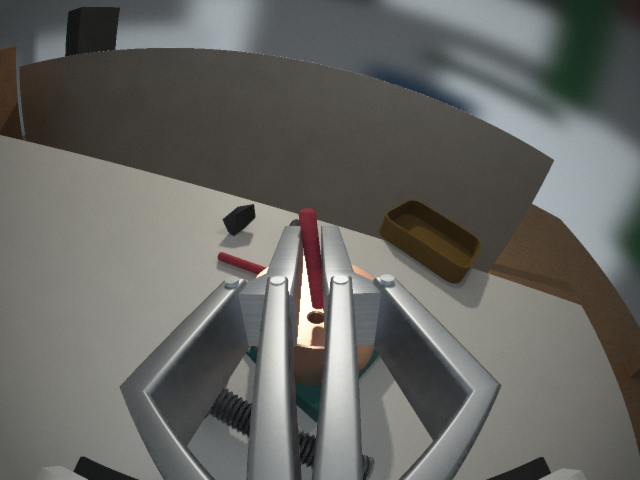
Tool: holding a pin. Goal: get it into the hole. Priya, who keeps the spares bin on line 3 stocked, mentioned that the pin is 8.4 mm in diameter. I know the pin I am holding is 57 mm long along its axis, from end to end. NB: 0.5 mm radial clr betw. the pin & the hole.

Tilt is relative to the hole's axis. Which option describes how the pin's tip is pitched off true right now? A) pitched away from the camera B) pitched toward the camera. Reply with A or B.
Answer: B
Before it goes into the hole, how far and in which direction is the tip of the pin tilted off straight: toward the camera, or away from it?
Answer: 4° toward the camera
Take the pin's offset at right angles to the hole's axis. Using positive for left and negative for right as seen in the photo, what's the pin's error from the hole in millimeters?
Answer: -1 mm
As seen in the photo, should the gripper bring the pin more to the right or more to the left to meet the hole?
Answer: It should bring it more to the left.
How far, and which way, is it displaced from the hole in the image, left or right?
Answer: 1 mm right
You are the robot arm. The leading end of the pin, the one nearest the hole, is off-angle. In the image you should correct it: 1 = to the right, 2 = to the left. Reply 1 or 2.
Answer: 2
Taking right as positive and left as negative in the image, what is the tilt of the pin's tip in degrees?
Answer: 10°
